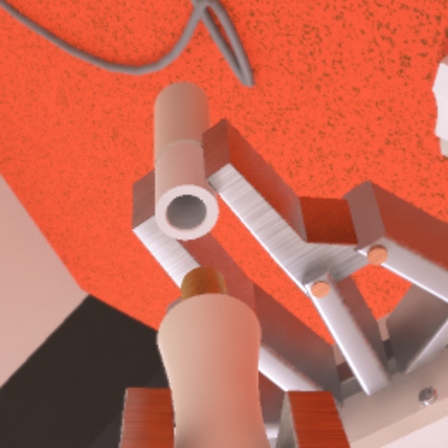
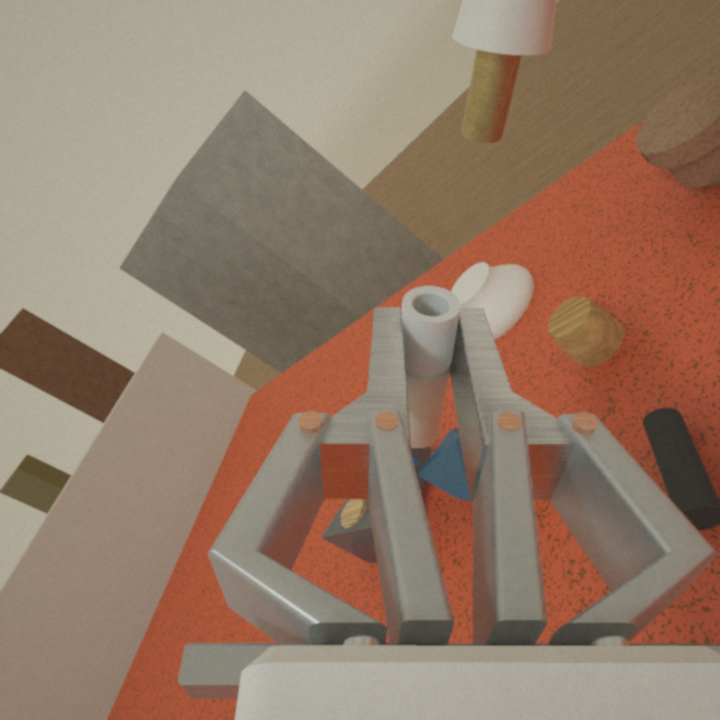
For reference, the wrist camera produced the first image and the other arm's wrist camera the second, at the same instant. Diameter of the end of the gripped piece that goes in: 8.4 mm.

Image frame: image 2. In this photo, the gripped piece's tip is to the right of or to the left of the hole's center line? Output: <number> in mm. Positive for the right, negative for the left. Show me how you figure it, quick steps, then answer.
Tip at [481, 135], hole at [431, 303]
Gap along the axis ≈ 38.7 mm
Pushed straight in, it lands at [457, 288]
Its miss has a component of 24.0 px to the right
Scale that way ≈ 4.09 px/mm
Offset = 24.0 / 4.09 = 5.9 mm
Answer: 5.9
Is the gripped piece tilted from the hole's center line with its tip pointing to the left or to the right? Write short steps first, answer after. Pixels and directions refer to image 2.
Tip at [481, 135]
20 mm back along its center line: [505, 23]
If it were straight, that would be at [498, 24]
The difference has a component of 6.2 px to the right
At about 5.69 px/mm, that's 6.2 / 5.69 = 1.1 mm
Its tail end leans asin(1.1 / 20) = 3° that way, so its tip points to the left
Answer: left
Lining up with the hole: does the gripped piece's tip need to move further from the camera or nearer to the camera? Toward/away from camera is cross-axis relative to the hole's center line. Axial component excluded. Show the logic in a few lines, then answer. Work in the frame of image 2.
Image 2: tip at [481, 135], hole at [431, 303]
Image 1: tip at [203, 284], hole at [186, 213]
Let g be the gap along the axis, d the offset away from image 2's camera, and s the offset to the right in image 2
s ≈ 5.9 mm
In image 2 it looks 34.8 mm out along the axis: 0.78 g + 0.62 d - 0.02 s = 34.8
In image 1 it looks 13.3 mm out along the axis: 0.54 g - 0.77 d - 0.33 s = 13.3
Solving: g = 38.8 mm, d = 7.4 mm
Answer: nearer
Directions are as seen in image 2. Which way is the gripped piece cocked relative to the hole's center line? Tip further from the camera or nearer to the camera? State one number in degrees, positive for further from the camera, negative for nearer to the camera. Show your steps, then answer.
Tip at [481, 135]
20 mm back along its center line: [505, 23]
If it were straight, that would be at [498, 24]
The difference has a component of 1.8 px further from the camera
At about 1.49 px/mm, that's 1.8 / 1.49 = 1.2 mm
Its tail end leans asin(1.2 / 20) = 3° that way, so its tip points nearer to the camera
Answer: -3
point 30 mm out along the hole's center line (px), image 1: [190, 296]
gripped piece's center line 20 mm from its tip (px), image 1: [210, 347]
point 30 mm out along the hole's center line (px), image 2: [444, 189]
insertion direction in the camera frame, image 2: [-0.01, 0.72, 0.70]
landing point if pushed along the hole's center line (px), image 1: [196, 175]
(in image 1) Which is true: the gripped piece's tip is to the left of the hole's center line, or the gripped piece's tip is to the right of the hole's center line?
right
